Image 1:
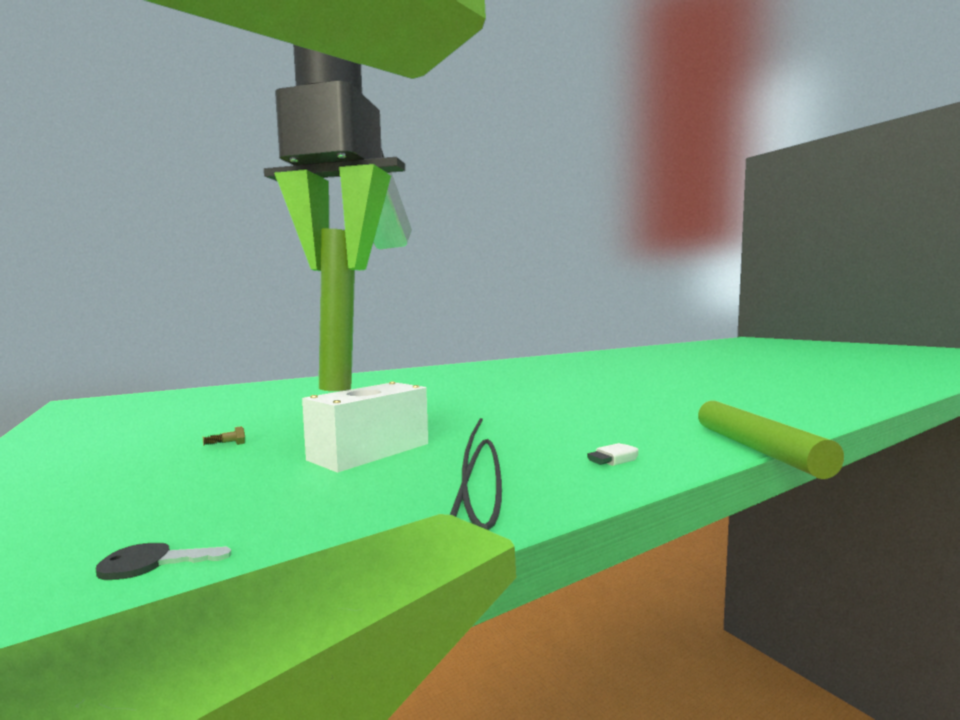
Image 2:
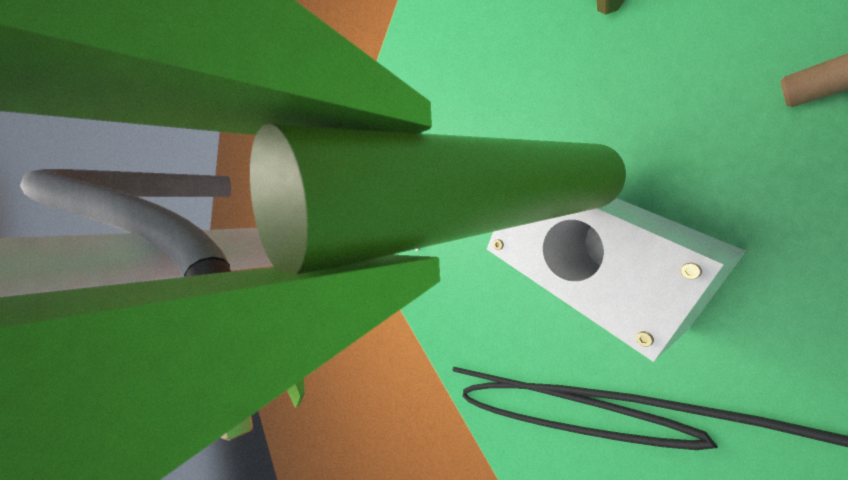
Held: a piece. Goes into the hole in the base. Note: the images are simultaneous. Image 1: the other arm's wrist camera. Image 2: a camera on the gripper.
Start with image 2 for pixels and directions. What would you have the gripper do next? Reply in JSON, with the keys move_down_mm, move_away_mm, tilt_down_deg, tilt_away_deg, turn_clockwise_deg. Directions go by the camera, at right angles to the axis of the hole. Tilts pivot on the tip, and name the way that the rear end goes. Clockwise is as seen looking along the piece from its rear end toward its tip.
{"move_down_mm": 27.0, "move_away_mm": 8.6, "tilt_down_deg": -5, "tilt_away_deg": 0, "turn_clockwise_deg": 0}
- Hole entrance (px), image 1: (364, 392)
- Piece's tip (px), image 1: (335, 388)
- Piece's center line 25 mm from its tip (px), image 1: (336, 354)
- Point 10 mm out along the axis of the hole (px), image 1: (363, 378)
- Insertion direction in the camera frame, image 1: [0.02, 0.99, 0.12]
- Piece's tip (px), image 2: (590, 177)
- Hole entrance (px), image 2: (571, 250)
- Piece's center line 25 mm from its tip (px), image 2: (556, 179)
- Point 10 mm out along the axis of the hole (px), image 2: (558, 253)
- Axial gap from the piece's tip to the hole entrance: 1.1 mm
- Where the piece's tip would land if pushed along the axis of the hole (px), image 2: (591, 177)
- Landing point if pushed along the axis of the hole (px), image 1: (335, 389)
